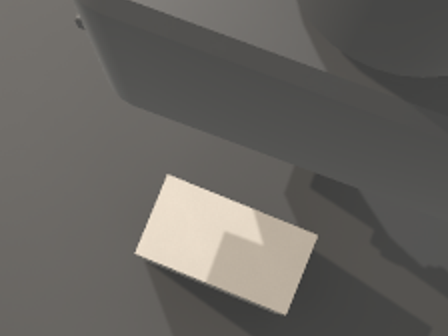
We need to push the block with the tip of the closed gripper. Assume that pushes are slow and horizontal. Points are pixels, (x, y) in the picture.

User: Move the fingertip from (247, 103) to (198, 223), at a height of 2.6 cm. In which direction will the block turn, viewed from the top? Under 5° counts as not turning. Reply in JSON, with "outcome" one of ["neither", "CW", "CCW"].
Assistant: {"outcome": "CCW"}
